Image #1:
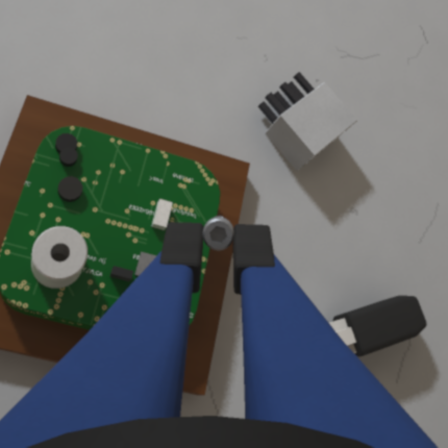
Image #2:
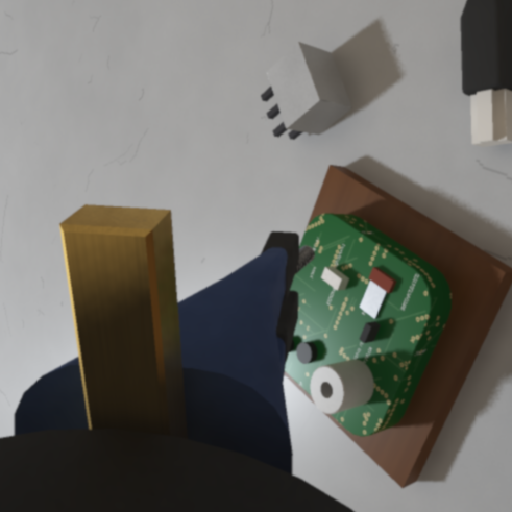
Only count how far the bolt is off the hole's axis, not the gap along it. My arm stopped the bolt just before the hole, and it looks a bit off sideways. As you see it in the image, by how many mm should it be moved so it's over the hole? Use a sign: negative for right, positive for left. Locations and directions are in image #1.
+42 mm
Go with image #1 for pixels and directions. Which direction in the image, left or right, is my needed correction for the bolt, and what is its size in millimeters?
Left, 42 mm
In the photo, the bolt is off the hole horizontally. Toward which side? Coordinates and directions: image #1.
The right side
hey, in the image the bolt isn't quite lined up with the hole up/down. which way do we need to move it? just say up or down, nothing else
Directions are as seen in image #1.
down
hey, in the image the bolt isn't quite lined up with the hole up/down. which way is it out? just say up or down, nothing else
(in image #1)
up
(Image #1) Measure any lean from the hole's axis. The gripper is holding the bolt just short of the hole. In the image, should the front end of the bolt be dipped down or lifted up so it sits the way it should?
down
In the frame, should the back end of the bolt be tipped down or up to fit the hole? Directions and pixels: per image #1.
up
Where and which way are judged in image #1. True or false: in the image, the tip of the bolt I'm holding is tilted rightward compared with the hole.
True
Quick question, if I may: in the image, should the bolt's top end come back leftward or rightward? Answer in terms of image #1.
It should come back 15° rightward.
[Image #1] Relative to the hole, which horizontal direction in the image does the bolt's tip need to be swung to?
Left
